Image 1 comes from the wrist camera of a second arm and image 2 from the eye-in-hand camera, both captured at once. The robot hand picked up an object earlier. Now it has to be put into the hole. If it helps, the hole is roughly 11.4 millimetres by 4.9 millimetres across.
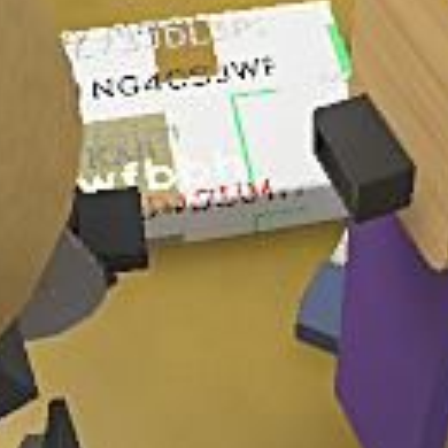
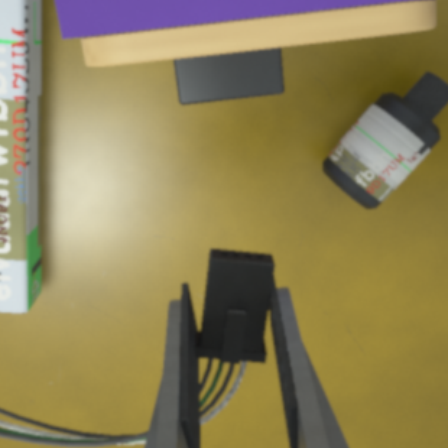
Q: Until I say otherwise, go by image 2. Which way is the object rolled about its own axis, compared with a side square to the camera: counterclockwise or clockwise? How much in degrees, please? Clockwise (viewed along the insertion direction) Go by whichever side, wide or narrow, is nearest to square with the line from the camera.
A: clockwise, 6.3°
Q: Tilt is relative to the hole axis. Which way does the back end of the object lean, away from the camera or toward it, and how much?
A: Toward the camera, 2.5 degrees.
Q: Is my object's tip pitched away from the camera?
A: Yes.
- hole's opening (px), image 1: [333, 166]
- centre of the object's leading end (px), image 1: [144, 226]
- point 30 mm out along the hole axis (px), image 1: [125, 235]
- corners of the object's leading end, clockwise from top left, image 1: [139, 184], [147, 249], [148, 270], [141, 205]
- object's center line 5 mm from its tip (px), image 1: [105, 231]
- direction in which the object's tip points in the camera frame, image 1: [0.98, -0.10, 0.16]
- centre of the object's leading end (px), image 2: [242, 255]
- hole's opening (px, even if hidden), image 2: [231, 95]
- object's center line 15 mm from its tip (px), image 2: [231, 334]
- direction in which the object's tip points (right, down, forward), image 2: [0.12, -0.97, -0.22]
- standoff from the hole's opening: 27 mm
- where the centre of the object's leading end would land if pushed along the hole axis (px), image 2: [224, 95]
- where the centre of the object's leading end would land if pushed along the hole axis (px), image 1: [330, 165]
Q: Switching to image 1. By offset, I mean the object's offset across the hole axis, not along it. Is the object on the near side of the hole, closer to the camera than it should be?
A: No
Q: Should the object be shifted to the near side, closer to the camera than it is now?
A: Yes
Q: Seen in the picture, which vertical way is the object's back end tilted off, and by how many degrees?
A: Up, 11.7°
